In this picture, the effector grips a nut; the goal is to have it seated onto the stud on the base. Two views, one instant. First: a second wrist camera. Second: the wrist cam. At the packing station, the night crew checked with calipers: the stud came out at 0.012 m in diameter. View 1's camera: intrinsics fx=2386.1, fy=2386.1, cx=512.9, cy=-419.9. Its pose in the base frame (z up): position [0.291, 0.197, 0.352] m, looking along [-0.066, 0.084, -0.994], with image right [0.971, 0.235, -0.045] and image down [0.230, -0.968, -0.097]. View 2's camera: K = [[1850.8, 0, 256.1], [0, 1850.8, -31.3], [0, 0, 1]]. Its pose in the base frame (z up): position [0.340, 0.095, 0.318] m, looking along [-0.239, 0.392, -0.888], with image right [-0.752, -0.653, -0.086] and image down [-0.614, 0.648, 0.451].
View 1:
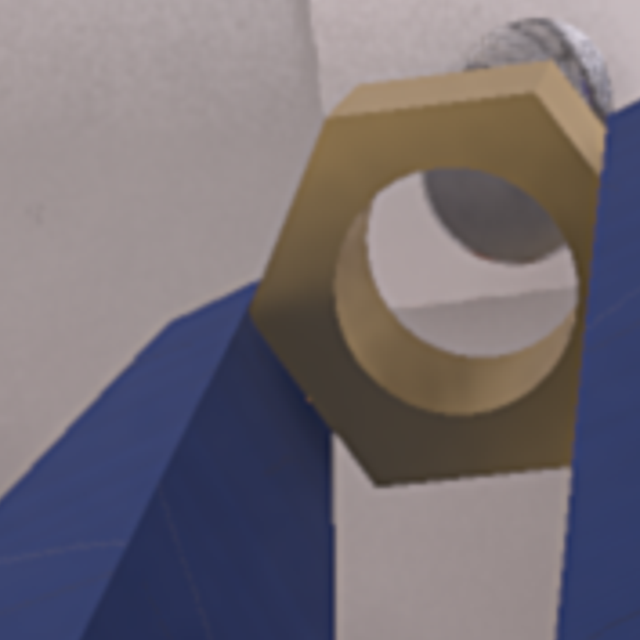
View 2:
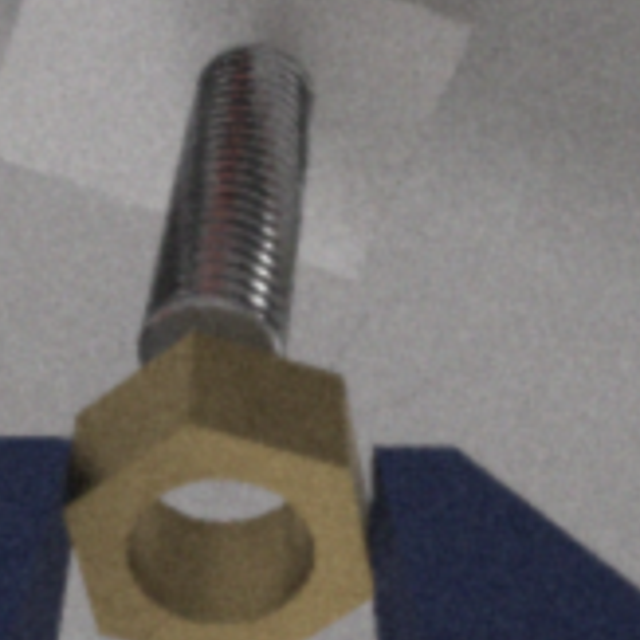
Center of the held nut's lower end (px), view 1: [479, 242]
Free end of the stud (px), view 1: [513, 169]
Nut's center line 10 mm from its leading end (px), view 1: [455, 289]
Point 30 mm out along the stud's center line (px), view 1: [485, 262]
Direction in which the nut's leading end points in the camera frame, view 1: [0.11, 0.03, 0.99]
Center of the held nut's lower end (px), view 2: [223, 453]
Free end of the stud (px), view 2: [209, 361]
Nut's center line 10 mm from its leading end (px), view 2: [220, 552]
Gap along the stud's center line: 1.2 cm
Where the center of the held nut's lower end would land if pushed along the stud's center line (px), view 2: [239, 349]
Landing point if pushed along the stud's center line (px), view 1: [490, 208]
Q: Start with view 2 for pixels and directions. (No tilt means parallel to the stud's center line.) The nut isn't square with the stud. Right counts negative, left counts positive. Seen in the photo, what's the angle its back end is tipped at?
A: -5°
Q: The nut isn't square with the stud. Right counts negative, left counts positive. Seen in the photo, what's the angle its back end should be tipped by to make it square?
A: 5°
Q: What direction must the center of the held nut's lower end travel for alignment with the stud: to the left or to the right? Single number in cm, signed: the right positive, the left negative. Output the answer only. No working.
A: -0.2
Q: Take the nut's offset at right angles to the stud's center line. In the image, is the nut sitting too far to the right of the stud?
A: Yes
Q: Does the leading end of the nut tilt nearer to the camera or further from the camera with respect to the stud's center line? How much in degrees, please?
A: 2° further
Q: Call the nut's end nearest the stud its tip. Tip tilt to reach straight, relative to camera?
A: 2° toward the camera.
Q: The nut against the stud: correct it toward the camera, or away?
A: away
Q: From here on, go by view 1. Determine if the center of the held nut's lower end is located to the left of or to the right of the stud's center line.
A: Left
